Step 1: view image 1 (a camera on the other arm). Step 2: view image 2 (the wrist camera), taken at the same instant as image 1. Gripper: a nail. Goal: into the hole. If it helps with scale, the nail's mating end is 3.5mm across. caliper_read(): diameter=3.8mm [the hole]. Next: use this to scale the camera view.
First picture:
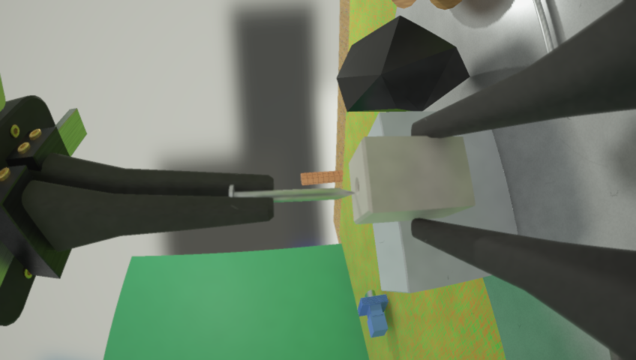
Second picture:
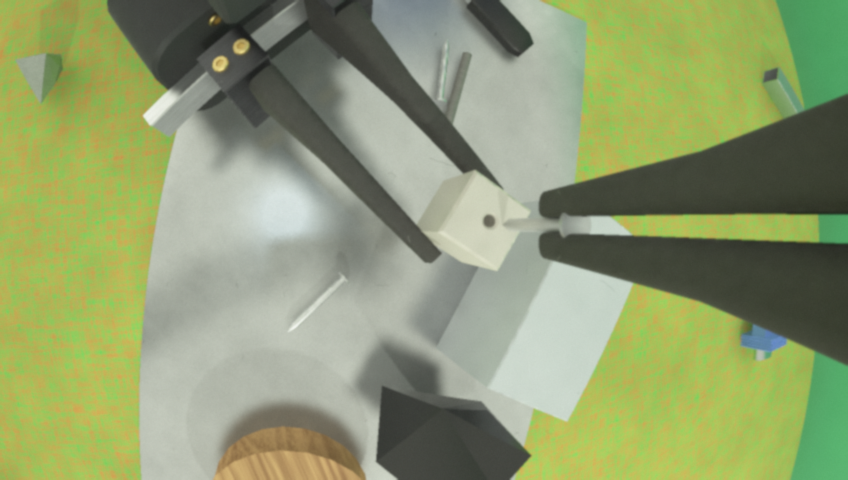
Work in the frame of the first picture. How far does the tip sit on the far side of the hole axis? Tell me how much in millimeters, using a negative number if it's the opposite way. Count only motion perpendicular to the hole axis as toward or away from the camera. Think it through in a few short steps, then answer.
The first picture: tip at (354, 192), hole at (357, 186)
The second picture: tip at (502, 224), hole at (490, 220)
Let g be the gap along the axis, d the offset away from the first picture's camera, and s the offset downward in the first picture
s ≈ 1.9 mm
In the first picture it looks 0.9 mm out along the axis: 0.98 g + 0.22 d = 0.9
In the second picture it looks 1.2 mm across the axis (down is positive): 0.73 d - 0.68 s = 1.2
Solving: g = 0.2 mm, d = 3.4 mm
Answer: 3.4
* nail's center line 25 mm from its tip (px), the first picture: (269, 196)
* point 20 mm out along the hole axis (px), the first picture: (286, 189)
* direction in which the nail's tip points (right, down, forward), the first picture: [0.99, -0.04, 0.09]
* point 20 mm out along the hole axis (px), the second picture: (524, 220)
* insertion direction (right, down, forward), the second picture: [-0.25, -0.03, 0.97]
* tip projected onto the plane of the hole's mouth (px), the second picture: (502, 224)
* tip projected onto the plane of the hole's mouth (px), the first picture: (354, 192)
